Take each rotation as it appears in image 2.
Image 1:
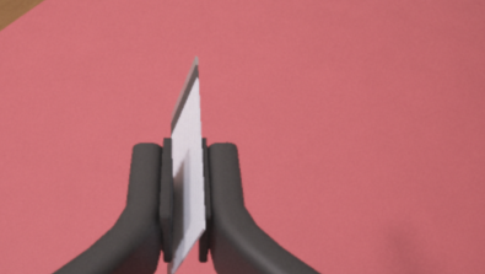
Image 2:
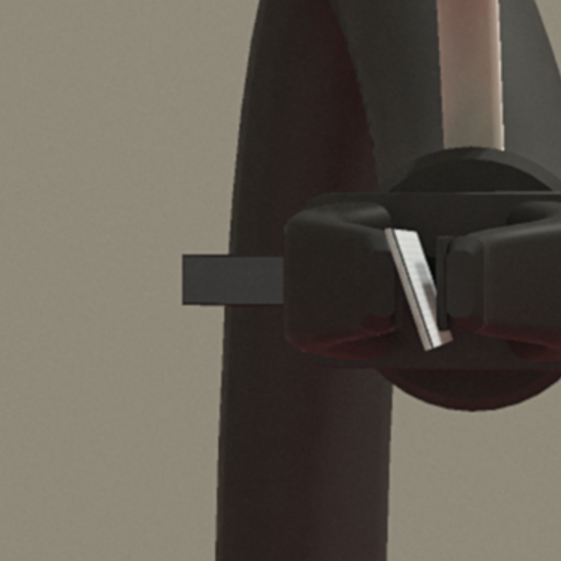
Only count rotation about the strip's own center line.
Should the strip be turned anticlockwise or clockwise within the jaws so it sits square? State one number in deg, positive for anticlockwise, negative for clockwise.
-19
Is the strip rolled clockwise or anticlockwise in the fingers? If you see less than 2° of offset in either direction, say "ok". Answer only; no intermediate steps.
anticlockwise
